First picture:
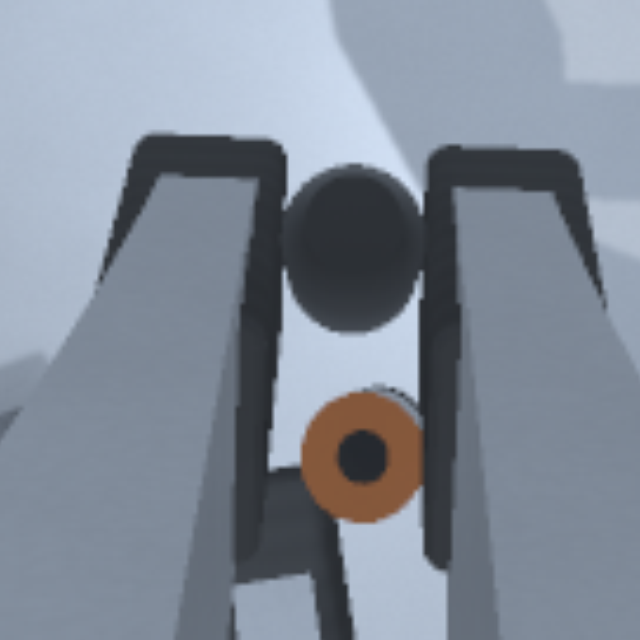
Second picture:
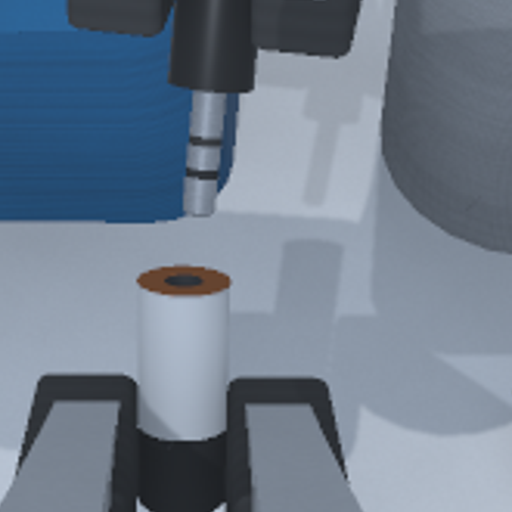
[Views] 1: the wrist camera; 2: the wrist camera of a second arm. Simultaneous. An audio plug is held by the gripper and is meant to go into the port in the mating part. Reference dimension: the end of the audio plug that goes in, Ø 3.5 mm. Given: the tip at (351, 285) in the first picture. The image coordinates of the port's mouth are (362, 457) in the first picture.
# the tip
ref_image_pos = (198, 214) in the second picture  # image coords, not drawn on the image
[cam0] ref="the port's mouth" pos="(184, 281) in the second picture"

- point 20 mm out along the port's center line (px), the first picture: (345, 473)
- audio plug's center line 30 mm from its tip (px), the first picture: (353, 240)
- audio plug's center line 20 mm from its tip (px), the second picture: (215, 30)
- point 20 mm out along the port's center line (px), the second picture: (187, 85)
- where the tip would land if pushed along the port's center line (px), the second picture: (197, 244)
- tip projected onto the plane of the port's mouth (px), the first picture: (354, 286)
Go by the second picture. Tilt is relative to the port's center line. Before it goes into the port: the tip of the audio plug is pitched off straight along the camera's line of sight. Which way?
Toward the lens
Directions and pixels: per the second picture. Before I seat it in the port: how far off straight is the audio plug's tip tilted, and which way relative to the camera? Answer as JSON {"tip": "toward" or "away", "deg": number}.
{"tip": "toward", "deg": 4}
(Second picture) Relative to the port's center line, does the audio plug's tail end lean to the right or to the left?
right
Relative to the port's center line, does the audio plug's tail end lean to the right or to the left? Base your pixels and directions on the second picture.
right
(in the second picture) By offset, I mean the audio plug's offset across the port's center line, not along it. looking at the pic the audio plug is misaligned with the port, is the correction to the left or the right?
to the left
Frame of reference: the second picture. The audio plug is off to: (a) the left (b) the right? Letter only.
b
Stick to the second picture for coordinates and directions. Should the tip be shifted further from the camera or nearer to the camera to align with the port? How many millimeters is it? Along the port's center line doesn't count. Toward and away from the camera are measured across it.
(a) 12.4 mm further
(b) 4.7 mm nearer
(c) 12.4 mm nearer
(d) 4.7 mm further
c
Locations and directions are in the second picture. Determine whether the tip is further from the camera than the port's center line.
yes
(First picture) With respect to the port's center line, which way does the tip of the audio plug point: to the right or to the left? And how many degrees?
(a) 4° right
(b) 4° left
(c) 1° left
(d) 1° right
b
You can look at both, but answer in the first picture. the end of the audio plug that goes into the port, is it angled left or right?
left
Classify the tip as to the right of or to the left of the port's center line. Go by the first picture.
left
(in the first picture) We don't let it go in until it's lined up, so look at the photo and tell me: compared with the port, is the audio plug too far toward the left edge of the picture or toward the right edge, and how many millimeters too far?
Toward the left edge, 0.6 mm
